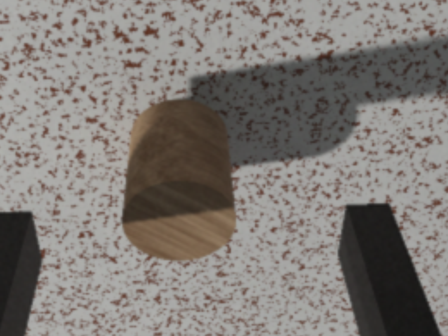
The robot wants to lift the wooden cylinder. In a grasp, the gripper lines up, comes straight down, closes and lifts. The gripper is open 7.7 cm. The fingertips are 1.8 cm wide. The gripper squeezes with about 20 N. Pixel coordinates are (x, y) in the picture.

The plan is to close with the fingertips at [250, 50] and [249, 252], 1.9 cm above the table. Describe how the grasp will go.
It slips out as the fingers close.
